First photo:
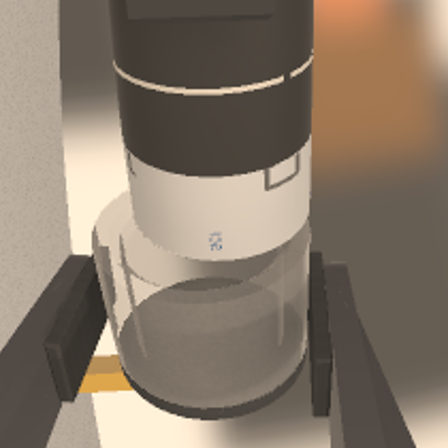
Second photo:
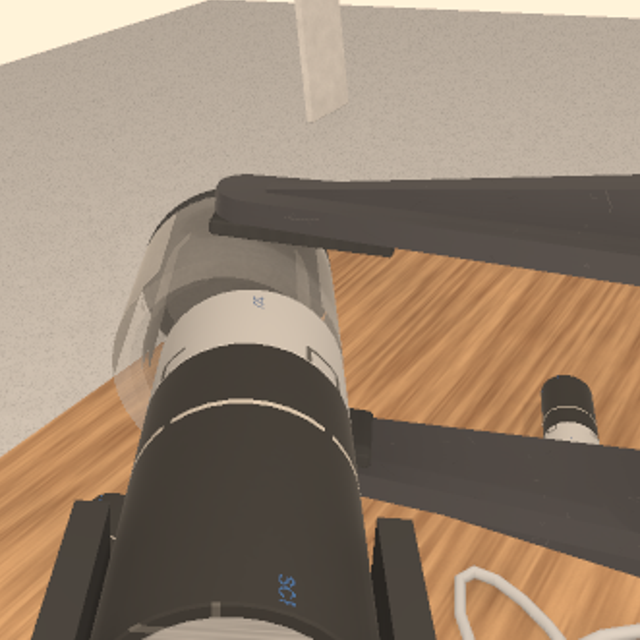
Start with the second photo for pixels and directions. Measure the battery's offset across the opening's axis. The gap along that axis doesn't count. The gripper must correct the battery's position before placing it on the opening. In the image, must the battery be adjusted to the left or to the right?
To the left

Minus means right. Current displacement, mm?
-3.5 mm

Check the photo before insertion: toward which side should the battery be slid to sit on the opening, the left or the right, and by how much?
The left, 3.5 mm

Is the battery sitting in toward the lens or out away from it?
in

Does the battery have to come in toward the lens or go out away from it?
out

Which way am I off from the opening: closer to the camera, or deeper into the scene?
Closer to the camera.
